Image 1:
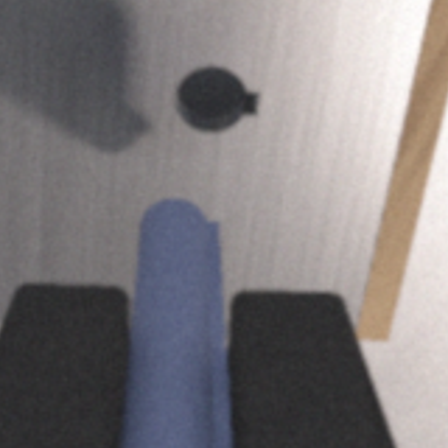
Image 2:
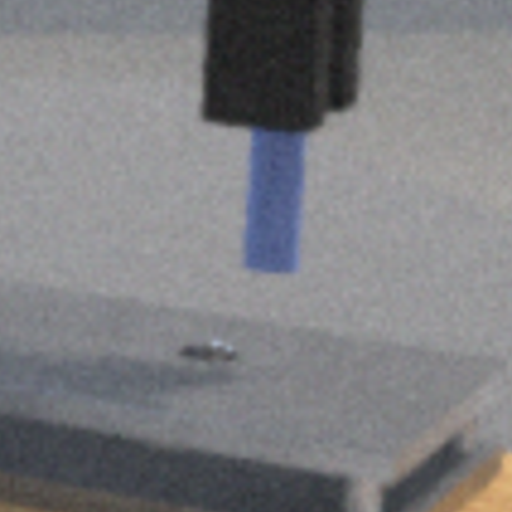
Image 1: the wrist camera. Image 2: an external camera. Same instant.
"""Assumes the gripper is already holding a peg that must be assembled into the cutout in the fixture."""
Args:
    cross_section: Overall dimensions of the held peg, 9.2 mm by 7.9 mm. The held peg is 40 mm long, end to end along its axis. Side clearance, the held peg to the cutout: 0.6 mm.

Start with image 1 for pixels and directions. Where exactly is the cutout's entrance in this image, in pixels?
[211, 100]
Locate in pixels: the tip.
[173, 227]
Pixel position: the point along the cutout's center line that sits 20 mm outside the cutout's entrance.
[214, 178]
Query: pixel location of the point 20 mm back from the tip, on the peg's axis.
[170, 338]
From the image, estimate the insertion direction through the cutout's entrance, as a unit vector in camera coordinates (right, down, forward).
[0.01, -0.45, 0.89]
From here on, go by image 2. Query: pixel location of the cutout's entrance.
[207, 353]
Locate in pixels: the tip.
[270, 267]
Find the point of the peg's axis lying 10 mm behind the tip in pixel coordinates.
[274, 198]
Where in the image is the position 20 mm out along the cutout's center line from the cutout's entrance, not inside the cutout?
[215, 217]
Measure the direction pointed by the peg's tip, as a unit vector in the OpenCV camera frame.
[-0.06, 1.00, 0.04]
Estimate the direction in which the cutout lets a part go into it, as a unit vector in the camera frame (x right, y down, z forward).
[-0.05, 1.00, 0.05]
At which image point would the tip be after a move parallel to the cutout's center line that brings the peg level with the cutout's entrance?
[264, 369]
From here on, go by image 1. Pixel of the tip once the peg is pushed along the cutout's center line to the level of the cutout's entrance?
[176, 166]
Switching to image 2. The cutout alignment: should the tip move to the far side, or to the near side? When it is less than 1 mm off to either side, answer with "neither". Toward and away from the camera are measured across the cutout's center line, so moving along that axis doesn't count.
Far side
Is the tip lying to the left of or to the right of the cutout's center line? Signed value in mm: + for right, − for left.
+8.4
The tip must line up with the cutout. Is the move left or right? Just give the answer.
Left
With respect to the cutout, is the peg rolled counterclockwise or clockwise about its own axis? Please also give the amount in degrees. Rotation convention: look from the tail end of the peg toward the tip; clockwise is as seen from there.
4° counterclockwise
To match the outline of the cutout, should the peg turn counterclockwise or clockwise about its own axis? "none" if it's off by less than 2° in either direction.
Clockwise
